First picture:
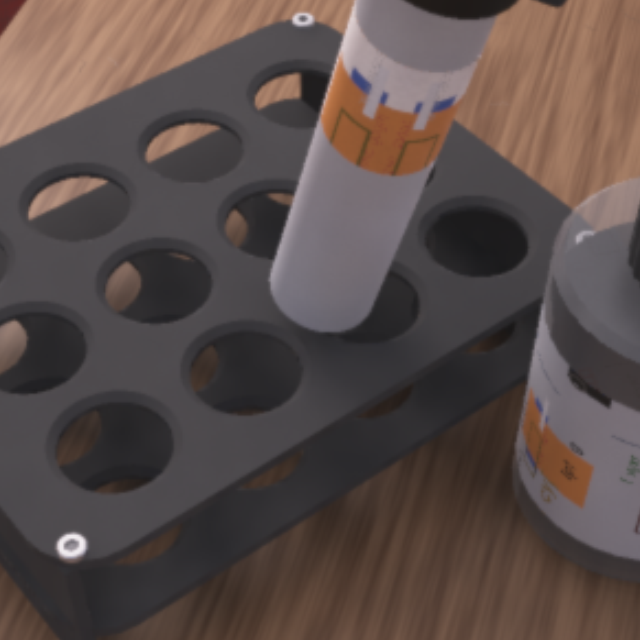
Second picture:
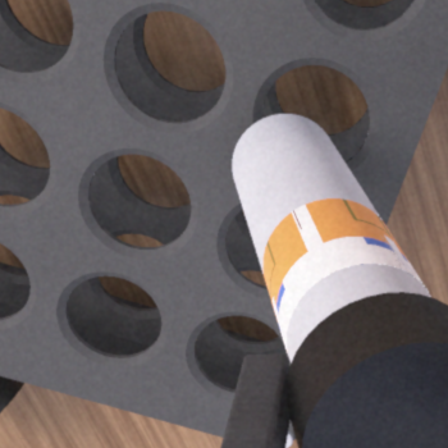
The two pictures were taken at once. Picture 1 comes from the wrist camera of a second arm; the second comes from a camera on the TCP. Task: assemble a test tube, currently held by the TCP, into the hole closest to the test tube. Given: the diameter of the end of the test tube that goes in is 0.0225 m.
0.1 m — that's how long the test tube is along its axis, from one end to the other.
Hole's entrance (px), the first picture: (366, 299)
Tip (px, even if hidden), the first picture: (321, 291)
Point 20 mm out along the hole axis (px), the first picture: (369, 228)
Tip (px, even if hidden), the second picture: (284, 163)
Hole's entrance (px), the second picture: (315, 121)
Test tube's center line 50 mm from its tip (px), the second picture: (330, 262)
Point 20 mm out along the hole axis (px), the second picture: (308, 152)
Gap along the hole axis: 5.2 mm
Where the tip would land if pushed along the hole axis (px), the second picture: (286, 155)
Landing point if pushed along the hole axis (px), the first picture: (321, 308)

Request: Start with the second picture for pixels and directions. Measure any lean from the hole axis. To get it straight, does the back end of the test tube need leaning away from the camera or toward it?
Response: Away from the camera

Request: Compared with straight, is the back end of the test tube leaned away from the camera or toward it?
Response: Toward the camera

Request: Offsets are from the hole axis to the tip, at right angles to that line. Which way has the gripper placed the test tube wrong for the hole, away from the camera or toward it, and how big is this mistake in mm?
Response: Away from the camera, 9.3 mm.

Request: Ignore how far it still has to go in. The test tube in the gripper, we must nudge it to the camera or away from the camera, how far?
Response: To the camera, 9.3 mm.

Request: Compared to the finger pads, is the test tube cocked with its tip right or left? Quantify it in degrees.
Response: Left, 15 degrees

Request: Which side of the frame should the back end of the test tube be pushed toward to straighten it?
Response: Left

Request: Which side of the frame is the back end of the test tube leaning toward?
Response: Right

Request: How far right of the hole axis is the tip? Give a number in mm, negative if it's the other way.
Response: -4.1

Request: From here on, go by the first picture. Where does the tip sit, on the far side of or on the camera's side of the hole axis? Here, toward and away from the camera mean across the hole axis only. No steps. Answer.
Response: Camera's side

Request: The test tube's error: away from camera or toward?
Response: Toward the camera.

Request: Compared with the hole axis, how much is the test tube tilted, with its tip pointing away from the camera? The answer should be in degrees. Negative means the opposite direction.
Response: 8

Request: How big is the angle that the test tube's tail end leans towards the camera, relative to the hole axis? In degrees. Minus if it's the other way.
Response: 8
